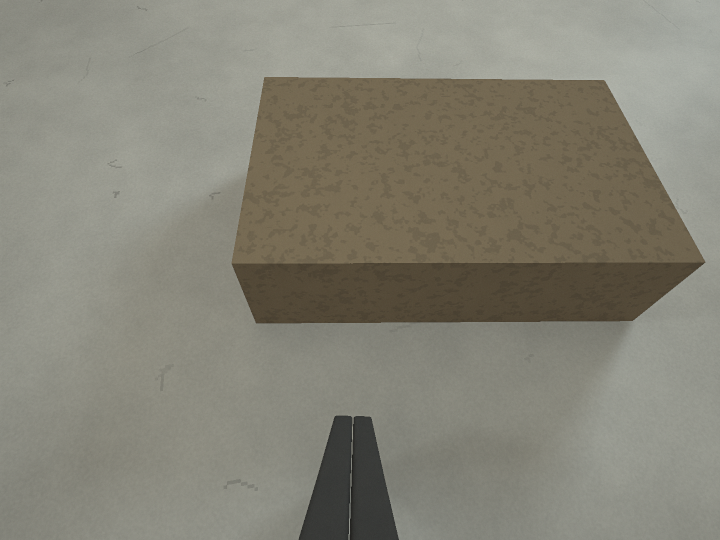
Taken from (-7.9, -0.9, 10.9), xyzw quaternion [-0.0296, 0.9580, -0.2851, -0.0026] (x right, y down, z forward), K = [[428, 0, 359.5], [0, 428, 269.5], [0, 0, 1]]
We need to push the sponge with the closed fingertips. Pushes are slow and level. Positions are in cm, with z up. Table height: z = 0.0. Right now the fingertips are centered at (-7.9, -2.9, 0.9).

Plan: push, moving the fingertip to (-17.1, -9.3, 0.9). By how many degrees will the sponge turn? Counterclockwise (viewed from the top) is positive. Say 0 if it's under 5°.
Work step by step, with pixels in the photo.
The push goes from (352, 441) to (674, 235).
In the photo, it goes mostly right.
The center of mass is at (441, 194). Projected to the push's height, it's at (437, 206).
The push's line passes below the center of mass.
Pushing right, below the center of mass, turns it counterclockwise.
Answer: 17
